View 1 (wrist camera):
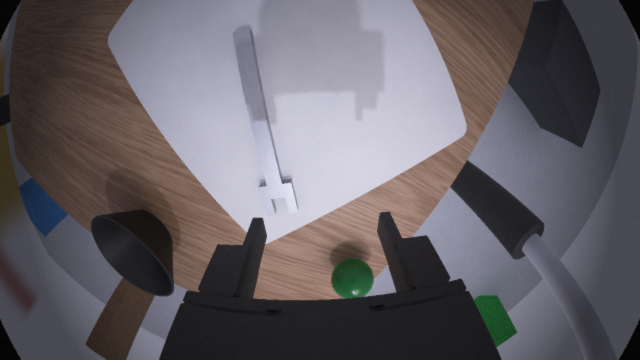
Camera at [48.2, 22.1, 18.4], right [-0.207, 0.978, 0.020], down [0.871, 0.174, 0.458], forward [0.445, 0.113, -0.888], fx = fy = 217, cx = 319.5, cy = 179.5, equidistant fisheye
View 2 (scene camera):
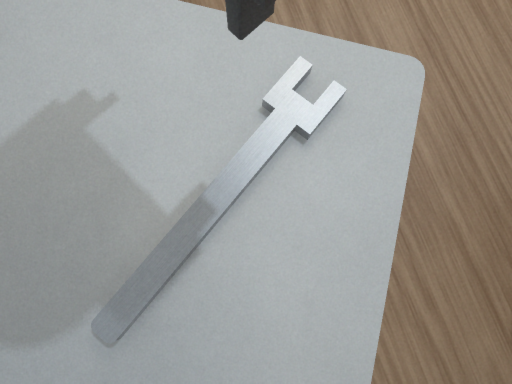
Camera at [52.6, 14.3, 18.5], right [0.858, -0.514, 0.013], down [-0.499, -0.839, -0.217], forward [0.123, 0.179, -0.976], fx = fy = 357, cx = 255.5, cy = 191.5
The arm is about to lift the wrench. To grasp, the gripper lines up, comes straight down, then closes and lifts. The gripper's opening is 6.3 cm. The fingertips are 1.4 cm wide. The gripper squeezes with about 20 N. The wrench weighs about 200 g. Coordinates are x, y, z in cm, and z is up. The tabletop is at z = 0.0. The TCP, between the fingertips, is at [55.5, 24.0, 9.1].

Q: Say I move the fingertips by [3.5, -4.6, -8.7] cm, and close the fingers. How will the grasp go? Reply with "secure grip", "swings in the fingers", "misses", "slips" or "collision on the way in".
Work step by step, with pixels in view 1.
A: Open fingertips: [235, 188] and [297, 186]
Their height above the table: 0.4 cm
Way in: clear.
The fingers overlap it by 0.4 cm from their tips.
Width at the pads: 3.1 cm
Once gripped, the pads press on it head-on.
Weight: about 200 g
Center of mass: [263, 137], 5.0 cm horizontally from the middle of where it's gripped
The pads can hold that.
Answer: secure grip
